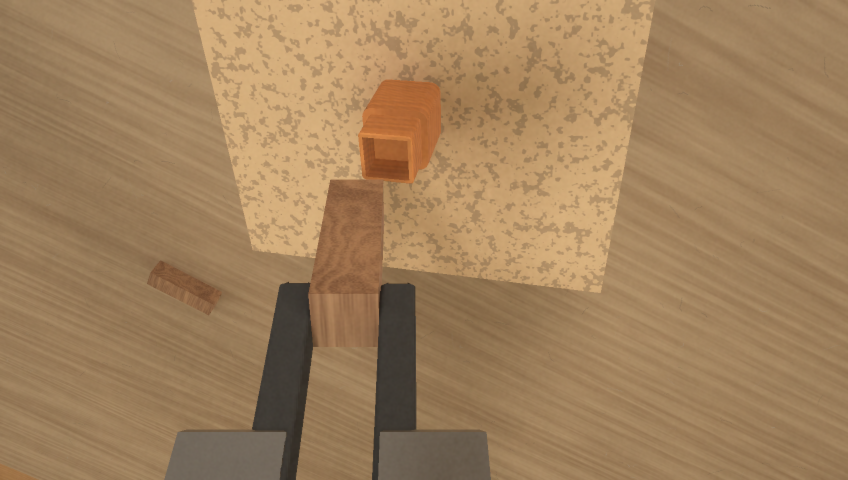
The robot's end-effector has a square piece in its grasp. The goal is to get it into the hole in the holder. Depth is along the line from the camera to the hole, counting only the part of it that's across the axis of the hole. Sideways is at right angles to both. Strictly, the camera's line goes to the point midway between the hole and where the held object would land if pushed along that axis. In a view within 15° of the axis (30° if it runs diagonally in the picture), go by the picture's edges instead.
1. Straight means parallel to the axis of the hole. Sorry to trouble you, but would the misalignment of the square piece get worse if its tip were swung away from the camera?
Yes
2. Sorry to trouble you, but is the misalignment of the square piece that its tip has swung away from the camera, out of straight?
Yes
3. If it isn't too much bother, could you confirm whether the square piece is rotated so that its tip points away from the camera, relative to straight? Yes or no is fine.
Yes
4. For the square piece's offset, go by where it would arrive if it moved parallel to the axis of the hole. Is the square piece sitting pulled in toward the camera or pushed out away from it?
Pulled in toward the camera, 5.5 mm.
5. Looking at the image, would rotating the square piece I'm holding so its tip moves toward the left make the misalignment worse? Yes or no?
Yes
